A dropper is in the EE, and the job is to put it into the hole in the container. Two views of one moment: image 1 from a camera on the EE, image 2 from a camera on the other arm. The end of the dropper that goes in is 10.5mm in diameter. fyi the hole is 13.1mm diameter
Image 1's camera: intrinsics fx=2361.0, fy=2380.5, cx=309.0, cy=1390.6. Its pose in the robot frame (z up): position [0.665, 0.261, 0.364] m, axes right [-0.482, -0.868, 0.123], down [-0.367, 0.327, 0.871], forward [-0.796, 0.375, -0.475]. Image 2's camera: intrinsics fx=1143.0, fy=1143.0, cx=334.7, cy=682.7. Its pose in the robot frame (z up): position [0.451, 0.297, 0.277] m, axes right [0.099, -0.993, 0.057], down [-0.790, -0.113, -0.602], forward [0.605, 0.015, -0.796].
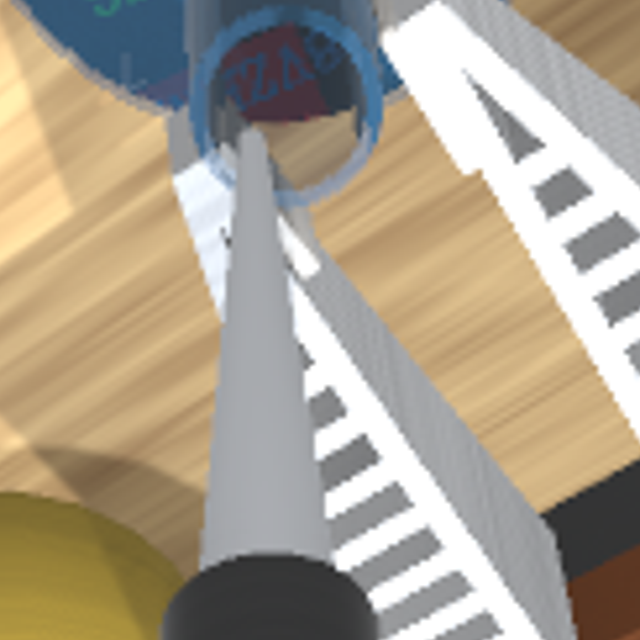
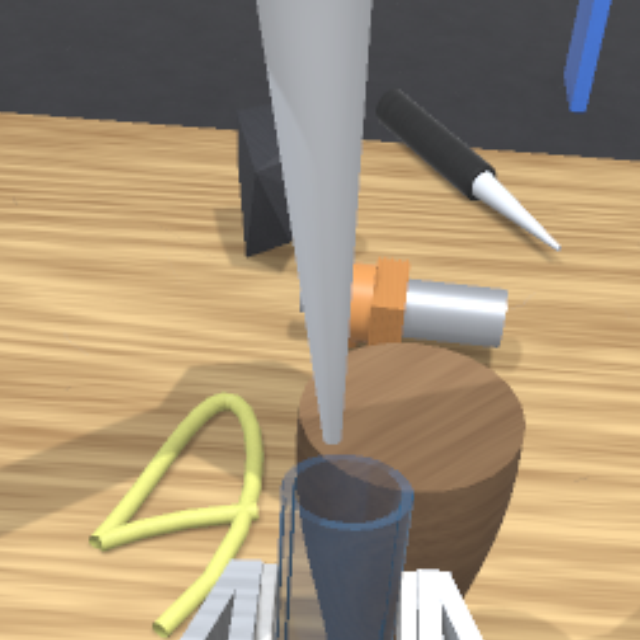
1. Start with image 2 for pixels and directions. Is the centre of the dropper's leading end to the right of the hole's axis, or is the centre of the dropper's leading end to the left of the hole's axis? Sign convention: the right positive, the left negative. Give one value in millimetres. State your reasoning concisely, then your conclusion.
Leading end at (332, 438), hole at (347, 490)
Gap along the axis ≈ 5.7 mm
Pushed straight in, it lands at (329, 480)
Its miss has a component of 19.4 px to the left
Scale that way ≈ 8.39 px/mm
Offset = 19.4 / 8.39 = 2.3 mm
=> -2.3
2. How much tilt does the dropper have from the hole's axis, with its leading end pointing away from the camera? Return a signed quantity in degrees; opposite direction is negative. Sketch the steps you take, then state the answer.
If it were straight, the dropper would be seen about 58° from end-on
It's seen about 51° from end-on
Its rear end leans 58 - 51 = 7° nearer to the camera, so its leading end points further from the camera
=> 7
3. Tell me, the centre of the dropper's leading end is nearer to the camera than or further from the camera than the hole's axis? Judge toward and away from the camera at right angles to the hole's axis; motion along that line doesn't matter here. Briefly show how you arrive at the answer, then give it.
Image 2: leading end at (332, 438), hole at (347, 490)
Image 1: leading end at (252, 140), hole at (286, 110)
Let g be the gap along the axis, d the offset away from image 2's camera, and s the offset to the right in image 2
s ≈ -2.3 mm
In image 2 it looks 5.7 mm out along the axis: 0.83 g + 0.56 d + 0.01 s = 5.7
In image 1 it looks 1.9 mm out along the axis: 0.42 g - 0.8 d - 0.42 s = 1.9
Solving: g = 5.7 mm, d = 1.8 mm
=> Further
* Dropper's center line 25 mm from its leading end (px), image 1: (260, 359)
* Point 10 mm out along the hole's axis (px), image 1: (291, 171)
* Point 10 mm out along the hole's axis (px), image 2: (354, 416)
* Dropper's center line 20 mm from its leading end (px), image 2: (326, 284)
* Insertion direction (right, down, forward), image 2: [-0.07, 0.72, 0.69]
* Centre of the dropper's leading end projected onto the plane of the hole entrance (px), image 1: (250, 106)
